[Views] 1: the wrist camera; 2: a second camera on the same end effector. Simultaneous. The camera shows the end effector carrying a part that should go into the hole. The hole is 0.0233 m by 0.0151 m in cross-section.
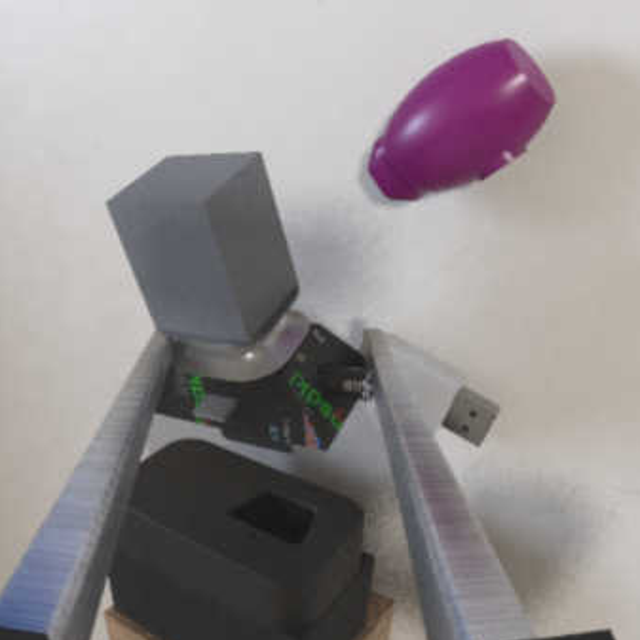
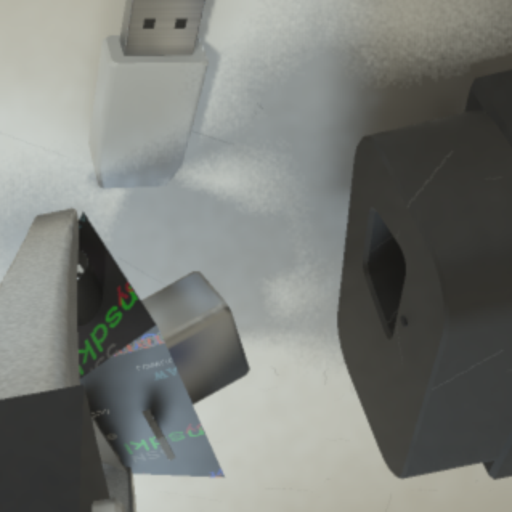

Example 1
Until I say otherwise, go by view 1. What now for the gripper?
Tilt the part's rear end 14° right and 9° farther from the camera, pivoting on its tip. Turn it 4° clockwise, as seen from its rear end. Shift the part 2.0 mm right. Then guide it straight in.
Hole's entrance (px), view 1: (276, 513)
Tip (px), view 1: (269, 428)
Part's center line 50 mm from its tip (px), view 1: (212, 263)
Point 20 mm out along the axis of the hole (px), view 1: (277, 456)
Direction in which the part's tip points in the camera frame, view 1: [0.27, 0.86, 0.43]
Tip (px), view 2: (223, 317)
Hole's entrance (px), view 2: (381, 270)
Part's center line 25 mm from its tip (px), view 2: (102, 384)
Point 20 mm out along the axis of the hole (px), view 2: (270, 296)
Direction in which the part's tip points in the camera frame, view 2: [0.87, -0.49, -0.02]
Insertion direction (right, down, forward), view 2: [0.97, -0.22, -0.08]
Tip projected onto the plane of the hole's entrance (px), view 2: (383, 281)
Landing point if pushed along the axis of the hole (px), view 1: (269, 514)
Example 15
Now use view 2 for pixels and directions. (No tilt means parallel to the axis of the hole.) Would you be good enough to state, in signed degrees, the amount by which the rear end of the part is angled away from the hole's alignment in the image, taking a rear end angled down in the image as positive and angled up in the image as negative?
+17°
